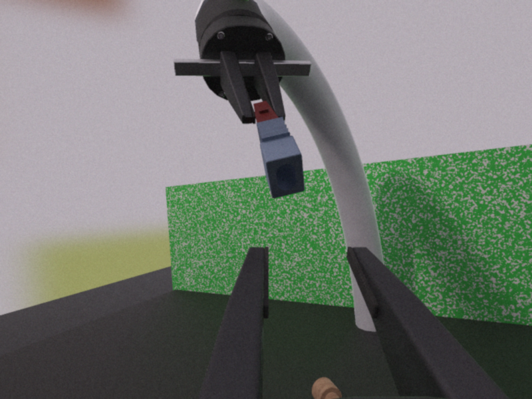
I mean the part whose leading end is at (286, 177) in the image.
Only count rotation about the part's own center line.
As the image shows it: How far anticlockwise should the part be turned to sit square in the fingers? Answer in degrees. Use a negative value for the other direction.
-13.1
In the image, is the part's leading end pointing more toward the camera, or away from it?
toward
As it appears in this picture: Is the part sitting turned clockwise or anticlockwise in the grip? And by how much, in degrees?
13.1 deg anticlockwise
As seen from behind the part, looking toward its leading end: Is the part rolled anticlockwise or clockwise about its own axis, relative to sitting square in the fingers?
clockwise
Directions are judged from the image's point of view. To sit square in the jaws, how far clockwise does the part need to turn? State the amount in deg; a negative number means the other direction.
13.1
